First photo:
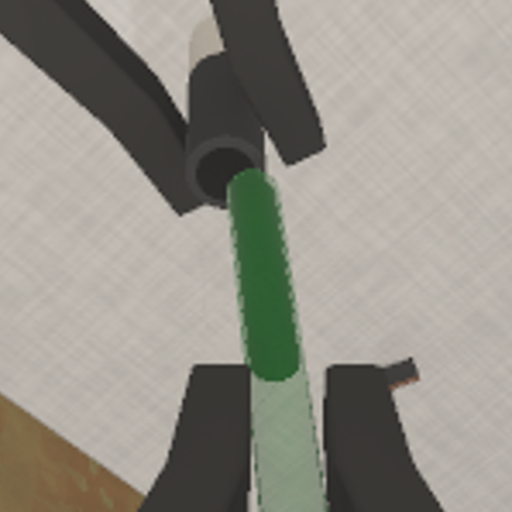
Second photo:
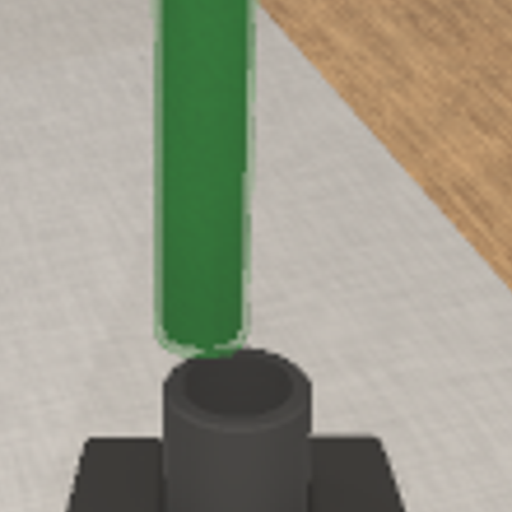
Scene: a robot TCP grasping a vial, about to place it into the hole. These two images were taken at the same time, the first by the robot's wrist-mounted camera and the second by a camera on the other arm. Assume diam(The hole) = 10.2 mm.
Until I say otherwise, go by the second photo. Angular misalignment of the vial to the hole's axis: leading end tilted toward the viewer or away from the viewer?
Toward

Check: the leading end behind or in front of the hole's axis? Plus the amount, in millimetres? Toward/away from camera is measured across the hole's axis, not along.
3.1 mm behind

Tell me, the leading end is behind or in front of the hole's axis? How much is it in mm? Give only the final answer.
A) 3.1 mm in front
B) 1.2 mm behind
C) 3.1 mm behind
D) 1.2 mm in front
C

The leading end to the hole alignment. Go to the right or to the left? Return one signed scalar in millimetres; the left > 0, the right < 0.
-3.4

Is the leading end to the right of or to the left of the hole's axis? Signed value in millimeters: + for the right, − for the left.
-3.4
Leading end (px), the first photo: [252, 189]
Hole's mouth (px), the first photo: [225, 174]
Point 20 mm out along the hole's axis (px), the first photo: [227, 234]
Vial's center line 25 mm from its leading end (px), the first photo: [264, 283]
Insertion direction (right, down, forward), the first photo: [-0.05, -0.59, 0.80]
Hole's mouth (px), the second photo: [237, 385]
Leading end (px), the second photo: [201, 340]
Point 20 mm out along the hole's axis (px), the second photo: [241, 191]
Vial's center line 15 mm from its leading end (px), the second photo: [202, 186]
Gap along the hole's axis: 2.9 mm
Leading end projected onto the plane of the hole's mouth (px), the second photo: [201, 366]
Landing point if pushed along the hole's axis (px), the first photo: [252, 181]

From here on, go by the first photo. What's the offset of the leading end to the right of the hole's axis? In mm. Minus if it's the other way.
4.4

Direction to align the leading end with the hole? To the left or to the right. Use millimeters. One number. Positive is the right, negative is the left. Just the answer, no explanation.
-4.4
